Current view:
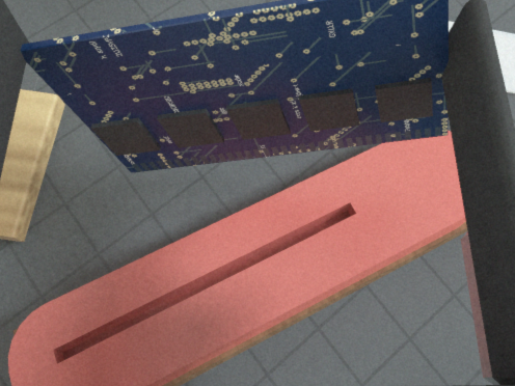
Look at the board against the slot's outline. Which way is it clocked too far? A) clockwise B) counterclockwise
A
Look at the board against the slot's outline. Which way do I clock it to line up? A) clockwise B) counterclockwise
B
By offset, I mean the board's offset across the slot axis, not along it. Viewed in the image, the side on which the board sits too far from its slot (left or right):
Right
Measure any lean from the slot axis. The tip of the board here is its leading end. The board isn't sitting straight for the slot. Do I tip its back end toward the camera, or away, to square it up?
Toward
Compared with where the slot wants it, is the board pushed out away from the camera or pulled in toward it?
Pushed out
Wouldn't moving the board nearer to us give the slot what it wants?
Yes
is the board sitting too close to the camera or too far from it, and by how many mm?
too far from the camera, 20.1 mm
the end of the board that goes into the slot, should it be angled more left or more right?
left
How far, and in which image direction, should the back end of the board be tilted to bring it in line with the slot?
12° to the right
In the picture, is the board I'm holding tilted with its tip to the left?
No
